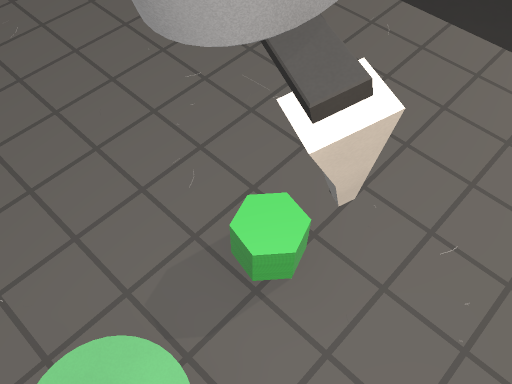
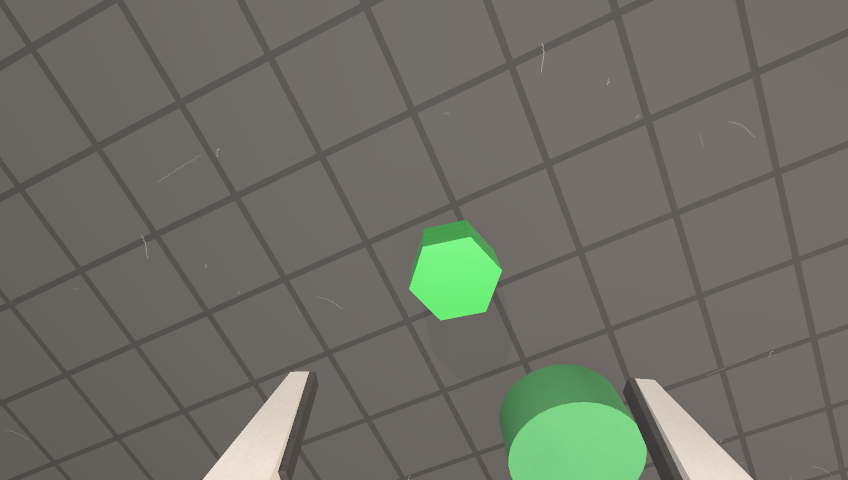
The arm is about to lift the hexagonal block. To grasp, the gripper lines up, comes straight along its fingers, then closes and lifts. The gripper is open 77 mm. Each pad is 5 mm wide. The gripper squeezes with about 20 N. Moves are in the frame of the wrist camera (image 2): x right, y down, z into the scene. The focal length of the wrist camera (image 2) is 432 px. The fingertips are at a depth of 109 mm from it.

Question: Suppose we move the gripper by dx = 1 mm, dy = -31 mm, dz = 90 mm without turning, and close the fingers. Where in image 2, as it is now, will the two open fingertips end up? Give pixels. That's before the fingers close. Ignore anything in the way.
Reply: (368, 248) and (535, 251)

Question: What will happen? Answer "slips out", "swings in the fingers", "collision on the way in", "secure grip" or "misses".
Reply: secure grip

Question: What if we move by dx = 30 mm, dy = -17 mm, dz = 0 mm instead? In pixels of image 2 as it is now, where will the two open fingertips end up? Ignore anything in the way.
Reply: (436, 310) and (745, 316)

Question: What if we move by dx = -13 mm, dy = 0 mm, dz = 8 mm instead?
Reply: (275, 368) and (560, 374)

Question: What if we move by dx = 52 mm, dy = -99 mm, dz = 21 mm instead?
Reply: (506, 27) and (765, 28)

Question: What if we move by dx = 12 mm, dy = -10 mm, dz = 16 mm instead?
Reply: (373, 324) and (641, 329)
